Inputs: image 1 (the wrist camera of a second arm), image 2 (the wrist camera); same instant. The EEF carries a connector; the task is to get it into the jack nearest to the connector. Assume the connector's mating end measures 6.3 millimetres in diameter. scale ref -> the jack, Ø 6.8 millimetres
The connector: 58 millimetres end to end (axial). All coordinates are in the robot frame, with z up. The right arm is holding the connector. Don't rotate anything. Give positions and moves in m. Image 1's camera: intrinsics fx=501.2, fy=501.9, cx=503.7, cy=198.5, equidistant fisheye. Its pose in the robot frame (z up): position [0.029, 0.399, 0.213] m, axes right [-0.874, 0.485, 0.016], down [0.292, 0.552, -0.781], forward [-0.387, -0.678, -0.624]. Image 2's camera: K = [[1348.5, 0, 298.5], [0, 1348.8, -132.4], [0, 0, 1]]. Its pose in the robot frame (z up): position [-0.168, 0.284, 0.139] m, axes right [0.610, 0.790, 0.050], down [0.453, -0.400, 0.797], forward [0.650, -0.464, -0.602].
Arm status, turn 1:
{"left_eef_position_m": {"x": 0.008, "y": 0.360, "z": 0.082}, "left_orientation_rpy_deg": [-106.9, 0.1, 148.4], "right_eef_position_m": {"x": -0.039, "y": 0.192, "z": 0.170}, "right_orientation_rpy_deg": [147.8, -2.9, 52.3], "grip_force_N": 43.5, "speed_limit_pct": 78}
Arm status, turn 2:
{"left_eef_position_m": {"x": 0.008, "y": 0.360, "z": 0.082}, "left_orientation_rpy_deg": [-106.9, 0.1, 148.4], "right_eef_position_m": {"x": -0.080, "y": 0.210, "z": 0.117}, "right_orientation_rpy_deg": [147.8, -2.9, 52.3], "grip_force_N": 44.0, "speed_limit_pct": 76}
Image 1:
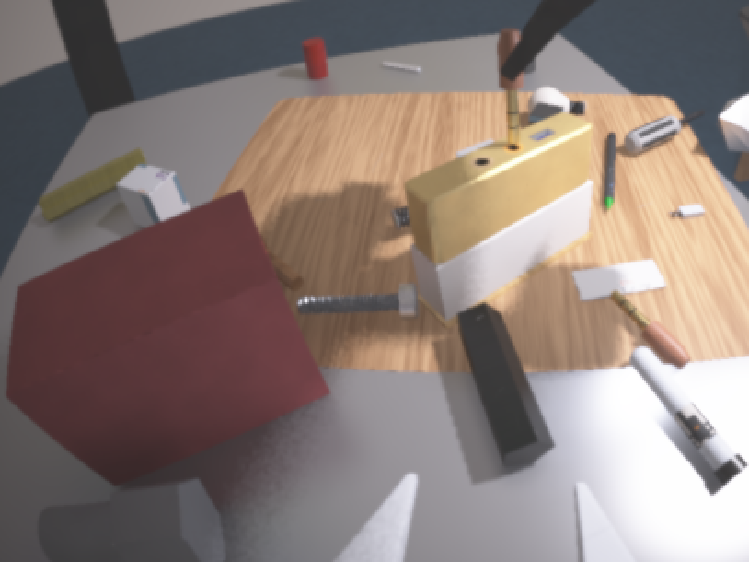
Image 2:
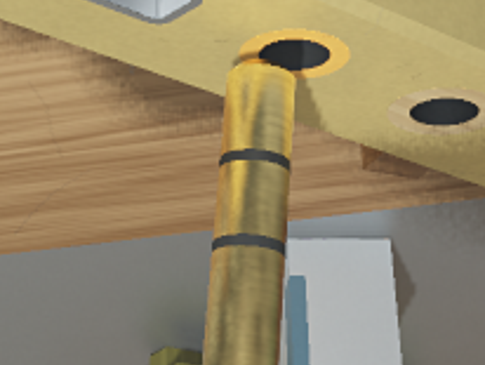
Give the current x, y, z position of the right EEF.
{"x": -0.080, "y": 0.210, "z": 0.117}

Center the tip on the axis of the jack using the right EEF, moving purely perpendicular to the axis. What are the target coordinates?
{"x": -0.078, "y": 0.213, "z": 0.117}

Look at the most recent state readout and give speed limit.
76%

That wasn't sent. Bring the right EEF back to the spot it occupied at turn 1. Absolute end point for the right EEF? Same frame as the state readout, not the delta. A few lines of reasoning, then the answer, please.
Now at {"x": -0.080, "y": 0.210, "z": 0.117}
Move by {"x": 0.041, "y": -0.018, "z": 0.053}
x: -0.080 + 0.041 = -0.039
y: 0.210 - 0.018 = 0.192
z: 0.117 + 0.053 = 0.170
Answer: {"x": -0.039, "y": 0.192, "z": 0.170}
